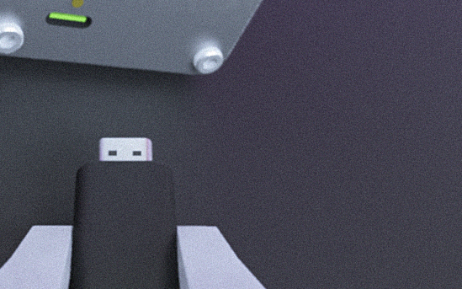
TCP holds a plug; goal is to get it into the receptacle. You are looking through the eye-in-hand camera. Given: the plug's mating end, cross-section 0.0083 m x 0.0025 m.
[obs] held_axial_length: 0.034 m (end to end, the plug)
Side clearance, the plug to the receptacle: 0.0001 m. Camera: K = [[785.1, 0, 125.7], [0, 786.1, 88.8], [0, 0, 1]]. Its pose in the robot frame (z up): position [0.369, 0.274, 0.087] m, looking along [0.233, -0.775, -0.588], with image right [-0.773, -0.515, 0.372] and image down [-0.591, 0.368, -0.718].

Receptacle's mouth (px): (69, 20)
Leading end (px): (124, 142)
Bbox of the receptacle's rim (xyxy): [45, 12, 92, 28]
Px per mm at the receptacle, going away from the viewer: 4.3
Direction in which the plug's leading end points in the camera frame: [0.00, -0.70, 0.71]
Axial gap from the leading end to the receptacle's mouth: 25.6 mm
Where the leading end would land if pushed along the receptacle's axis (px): (82, 35)
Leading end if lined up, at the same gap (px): (110, 128)
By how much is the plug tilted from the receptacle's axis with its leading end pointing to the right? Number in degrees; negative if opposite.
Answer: 16
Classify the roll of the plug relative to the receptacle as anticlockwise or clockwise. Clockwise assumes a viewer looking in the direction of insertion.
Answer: Anticlockwise
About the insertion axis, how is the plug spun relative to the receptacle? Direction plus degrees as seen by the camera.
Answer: CCW 22°
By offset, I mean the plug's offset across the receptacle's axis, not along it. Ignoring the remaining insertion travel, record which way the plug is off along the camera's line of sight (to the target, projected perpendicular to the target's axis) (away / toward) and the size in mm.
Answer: Away, 4.4 mm
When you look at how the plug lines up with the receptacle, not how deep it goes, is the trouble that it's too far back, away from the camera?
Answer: Yes
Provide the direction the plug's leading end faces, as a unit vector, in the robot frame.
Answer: [0.58, -0.81, 0.08]
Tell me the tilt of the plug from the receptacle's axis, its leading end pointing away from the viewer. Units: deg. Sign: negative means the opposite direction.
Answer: 6
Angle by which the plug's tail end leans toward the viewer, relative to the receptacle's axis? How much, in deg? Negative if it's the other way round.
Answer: 6
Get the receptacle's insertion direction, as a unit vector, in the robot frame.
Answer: [0.79, -0.62, 0.00]
